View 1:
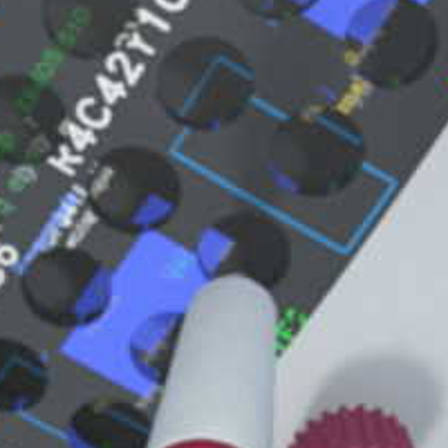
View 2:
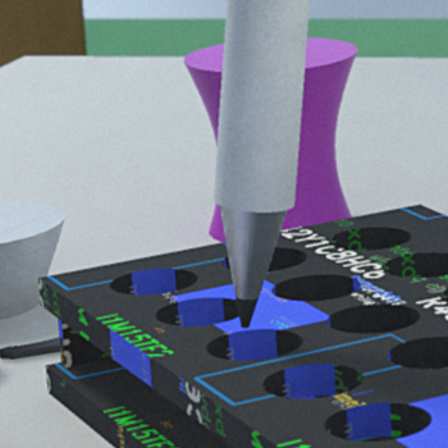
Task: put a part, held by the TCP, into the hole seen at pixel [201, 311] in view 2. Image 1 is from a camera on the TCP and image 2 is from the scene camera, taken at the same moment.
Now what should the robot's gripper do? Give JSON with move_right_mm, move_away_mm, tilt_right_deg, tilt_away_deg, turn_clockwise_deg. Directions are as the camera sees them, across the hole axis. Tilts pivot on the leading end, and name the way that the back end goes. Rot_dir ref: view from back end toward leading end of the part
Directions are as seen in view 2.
{"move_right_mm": -9.6, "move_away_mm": 24.8, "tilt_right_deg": -8, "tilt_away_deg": 0, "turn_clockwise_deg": 0}
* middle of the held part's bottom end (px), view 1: (238, 274)
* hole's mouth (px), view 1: (175, 350)
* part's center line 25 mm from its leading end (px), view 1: (233, 311)
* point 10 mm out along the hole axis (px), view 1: (174, 370)
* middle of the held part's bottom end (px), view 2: (245, 327)
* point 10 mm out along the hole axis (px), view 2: (199, 270)
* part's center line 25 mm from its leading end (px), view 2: (252, 220)
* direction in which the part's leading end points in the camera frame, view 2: [-0.09, 0.98, 0.16]
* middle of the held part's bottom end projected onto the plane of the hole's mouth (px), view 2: (245, 340)
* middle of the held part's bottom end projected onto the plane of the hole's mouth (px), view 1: (238, 268)
